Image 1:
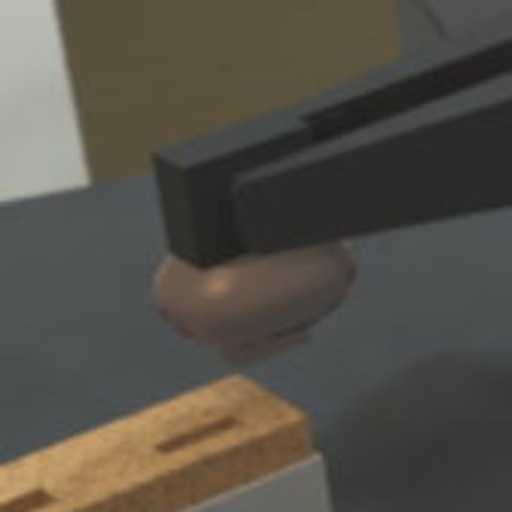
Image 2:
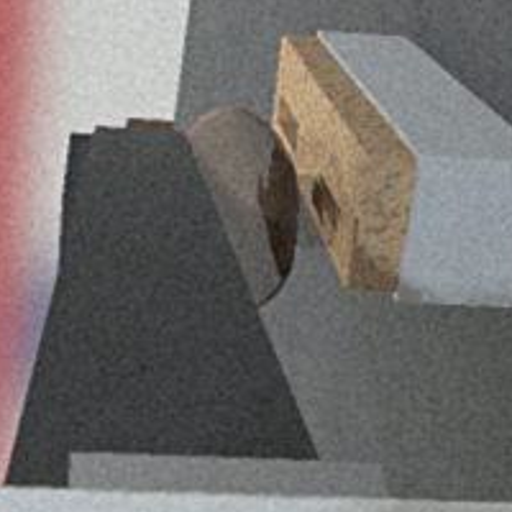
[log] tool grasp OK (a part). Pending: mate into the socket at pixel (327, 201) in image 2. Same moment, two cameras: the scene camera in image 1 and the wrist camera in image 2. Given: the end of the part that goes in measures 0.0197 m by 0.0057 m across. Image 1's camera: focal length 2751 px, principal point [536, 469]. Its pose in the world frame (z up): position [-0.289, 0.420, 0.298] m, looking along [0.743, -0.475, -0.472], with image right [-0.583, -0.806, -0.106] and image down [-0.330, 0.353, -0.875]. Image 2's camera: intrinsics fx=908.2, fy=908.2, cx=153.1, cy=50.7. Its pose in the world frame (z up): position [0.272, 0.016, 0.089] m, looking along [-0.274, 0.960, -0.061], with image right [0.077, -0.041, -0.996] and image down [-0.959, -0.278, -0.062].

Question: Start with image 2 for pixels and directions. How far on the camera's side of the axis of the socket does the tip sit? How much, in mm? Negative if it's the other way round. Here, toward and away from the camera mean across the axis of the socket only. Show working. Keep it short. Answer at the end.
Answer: Image 2: tip at [323, 209], socket at [327, 201]
Image 1: tip at [267, 352], socket at [199, 434]
Let g be the gap along the axis, d the offset away from image 2's camera, and s the offset downward in image 2
s ≈ 1.7 mm
In image 2 it looks 0.9 mm out along the axis: 0.97 g + 0.25 d = 0.9
In image 1 it looks 17.6 mm across the axis (right is positive): -0.64 d + 0.77 s = 17.6
Solving: g = 7.5 mm, d = -25.5 mm
Final answer: +25.5
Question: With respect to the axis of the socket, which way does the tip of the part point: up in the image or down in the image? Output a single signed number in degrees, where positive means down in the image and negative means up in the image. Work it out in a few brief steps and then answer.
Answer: Tip at [323, 209]
30 mm back along its center line: [168, 201]
If it were straight, that would be at [168, 201]
The difference has a component of 0.0 px up in the image
At about 5.31 px/mm, that's 0.0 / 5.31 = 0.0 mm
Its rear end leans asin(0.0 / 30) = 0° that way
Final answer: 0
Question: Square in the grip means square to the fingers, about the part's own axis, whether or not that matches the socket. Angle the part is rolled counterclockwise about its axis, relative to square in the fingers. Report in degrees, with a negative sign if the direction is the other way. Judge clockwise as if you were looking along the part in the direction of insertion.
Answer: +5
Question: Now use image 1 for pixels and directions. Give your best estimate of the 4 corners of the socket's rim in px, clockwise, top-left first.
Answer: [151, 446], [232, 413], [246, 422], [165, 455]
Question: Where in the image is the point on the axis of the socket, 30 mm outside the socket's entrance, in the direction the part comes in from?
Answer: [175, 306]
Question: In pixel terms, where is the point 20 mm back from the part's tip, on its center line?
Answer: [253, 268]
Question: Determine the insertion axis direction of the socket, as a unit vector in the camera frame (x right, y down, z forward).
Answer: [0.11, 0.88, 0.47]
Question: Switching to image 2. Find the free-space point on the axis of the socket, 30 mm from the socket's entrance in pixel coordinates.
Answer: [193, 194]
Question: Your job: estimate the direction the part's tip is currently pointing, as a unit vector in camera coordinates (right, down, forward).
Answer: [1.00, 0.06, 0.06]
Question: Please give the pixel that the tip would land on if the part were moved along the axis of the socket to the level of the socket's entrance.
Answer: [361, 211]
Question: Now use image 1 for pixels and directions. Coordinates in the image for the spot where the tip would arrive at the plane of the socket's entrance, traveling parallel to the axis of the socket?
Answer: [272, 383]
